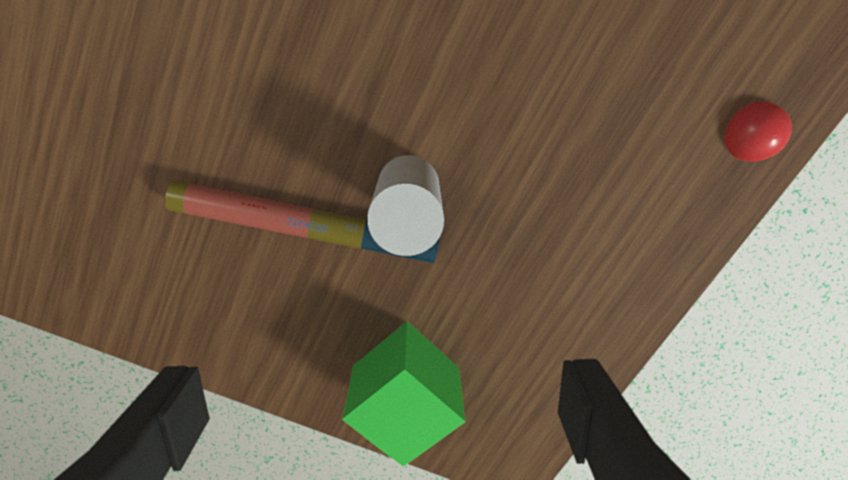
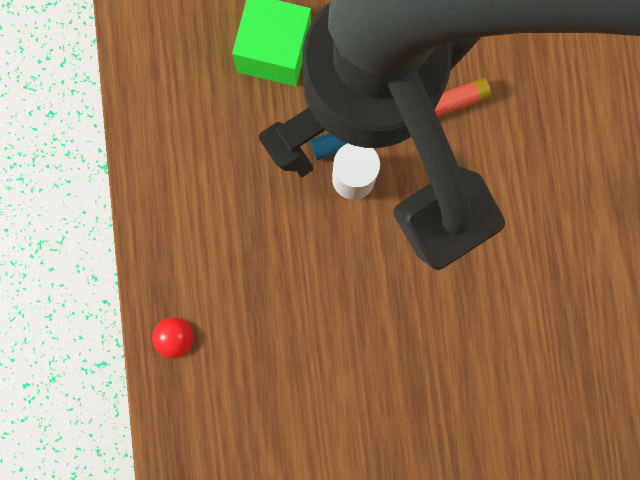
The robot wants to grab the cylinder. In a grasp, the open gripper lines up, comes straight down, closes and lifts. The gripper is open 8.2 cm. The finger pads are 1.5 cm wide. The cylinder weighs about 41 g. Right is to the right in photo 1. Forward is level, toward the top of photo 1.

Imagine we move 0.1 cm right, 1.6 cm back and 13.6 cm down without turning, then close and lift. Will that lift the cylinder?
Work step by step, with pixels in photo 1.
Open fingertips: (324, 238) and (486, 235)
Their height above the table: 2.3 cm
Way in: clear.
The fingers overlap it by 3.3 cm from their tips.
They only catch its edge, so the first finger pushes it aside.
Answer: No.

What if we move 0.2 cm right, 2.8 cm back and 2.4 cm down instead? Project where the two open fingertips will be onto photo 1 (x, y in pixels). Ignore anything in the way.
(261, 415) and (535, 410)

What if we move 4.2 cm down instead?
(260, 303) and (523, 298)

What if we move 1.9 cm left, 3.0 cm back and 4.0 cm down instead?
(213, 383) and (460, 379)
